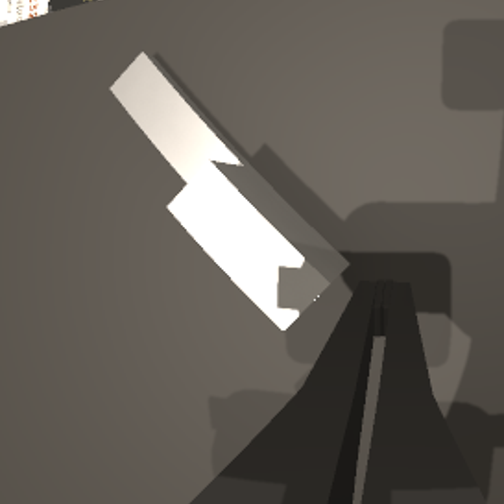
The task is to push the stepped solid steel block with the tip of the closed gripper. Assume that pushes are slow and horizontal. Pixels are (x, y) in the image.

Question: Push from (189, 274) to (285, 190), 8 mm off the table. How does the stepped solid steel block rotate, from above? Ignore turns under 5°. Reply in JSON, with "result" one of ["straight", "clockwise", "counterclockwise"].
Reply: {"result": "counterclockwise"}
